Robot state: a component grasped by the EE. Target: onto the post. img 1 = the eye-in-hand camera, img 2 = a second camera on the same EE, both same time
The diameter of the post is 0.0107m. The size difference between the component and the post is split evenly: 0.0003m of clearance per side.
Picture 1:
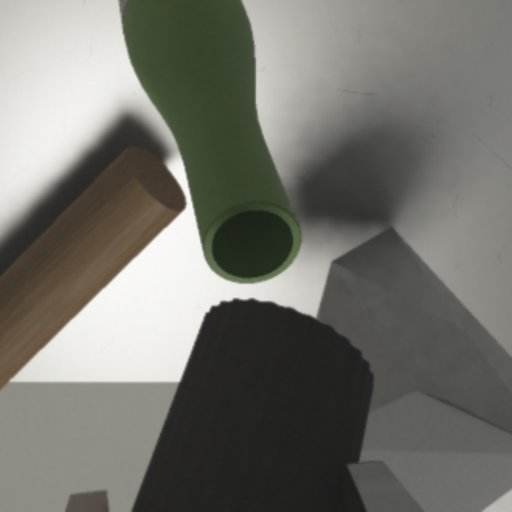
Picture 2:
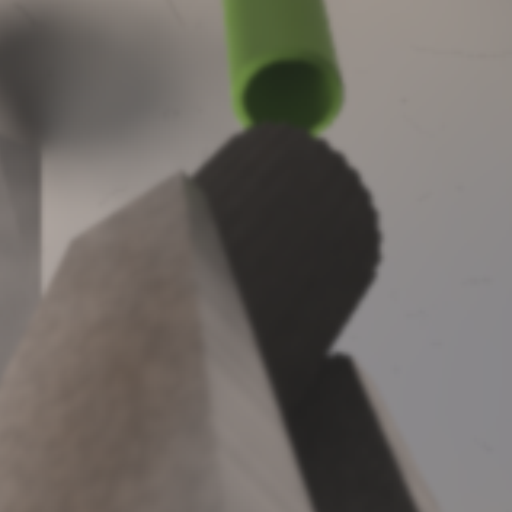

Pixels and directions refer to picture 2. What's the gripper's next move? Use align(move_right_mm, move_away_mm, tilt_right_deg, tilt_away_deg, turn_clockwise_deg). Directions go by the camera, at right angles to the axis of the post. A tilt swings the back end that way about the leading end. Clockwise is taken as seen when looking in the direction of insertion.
align(1.2, -1.0, 28, 19, 0)
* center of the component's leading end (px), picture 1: (285, 353)
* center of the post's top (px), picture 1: (252, 244)
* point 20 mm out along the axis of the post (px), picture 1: (302, 406)
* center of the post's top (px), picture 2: (288, 98)
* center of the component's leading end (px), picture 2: (292, 217)
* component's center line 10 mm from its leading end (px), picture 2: (239, 282)
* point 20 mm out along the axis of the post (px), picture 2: (316, 275)
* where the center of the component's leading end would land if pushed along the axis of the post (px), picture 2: (277, 108)
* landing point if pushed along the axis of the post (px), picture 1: (255, 256)

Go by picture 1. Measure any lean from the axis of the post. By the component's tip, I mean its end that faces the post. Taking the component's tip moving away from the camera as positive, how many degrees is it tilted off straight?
-11°

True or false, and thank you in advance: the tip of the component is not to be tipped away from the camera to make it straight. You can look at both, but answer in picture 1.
False

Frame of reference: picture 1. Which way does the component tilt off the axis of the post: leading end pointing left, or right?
right

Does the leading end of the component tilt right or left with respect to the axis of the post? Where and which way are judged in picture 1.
right
